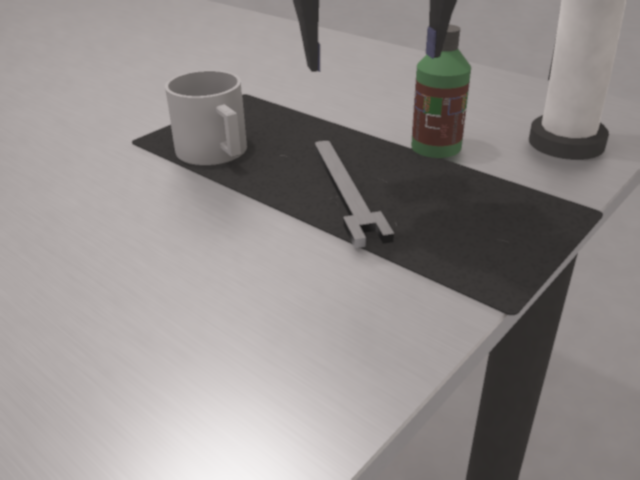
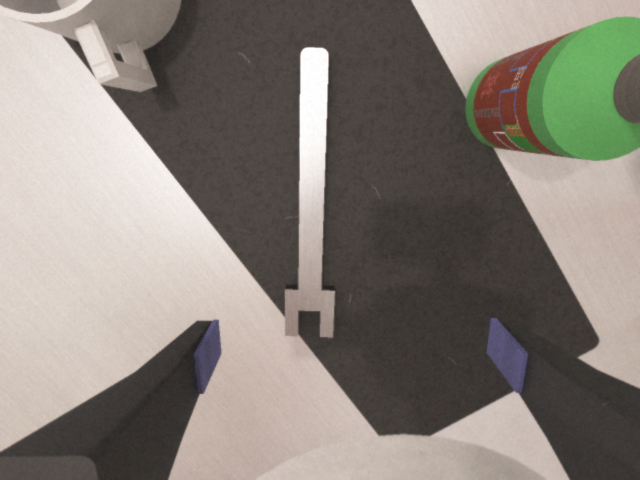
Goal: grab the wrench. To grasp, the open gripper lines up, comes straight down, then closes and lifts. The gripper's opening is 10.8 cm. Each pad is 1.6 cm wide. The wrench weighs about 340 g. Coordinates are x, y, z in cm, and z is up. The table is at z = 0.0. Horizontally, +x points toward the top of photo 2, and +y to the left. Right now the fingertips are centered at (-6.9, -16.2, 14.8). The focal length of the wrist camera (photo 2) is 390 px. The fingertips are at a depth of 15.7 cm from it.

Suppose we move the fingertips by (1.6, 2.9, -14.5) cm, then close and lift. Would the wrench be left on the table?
No

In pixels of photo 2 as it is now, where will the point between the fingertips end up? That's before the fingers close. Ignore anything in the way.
(301, 216)

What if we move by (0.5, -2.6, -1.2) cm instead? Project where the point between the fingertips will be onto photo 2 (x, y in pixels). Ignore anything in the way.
(413, 312)

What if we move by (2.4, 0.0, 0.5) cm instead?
(356, 285)

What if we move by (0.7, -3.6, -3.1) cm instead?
(424, 289)

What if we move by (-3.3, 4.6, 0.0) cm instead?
(245, 404)
